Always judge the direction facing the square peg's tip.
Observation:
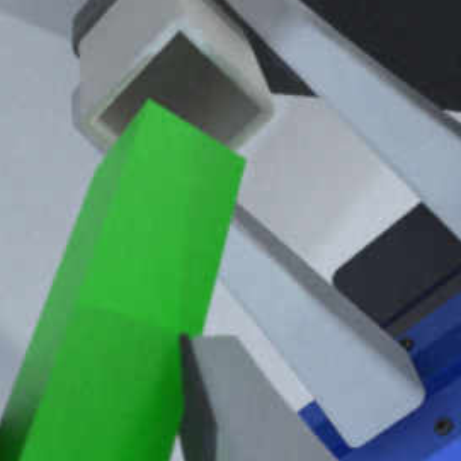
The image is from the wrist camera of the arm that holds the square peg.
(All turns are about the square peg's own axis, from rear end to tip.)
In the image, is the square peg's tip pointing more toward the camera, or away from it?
Away
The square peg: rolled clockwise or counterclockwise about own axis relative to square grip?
Counterclockwise
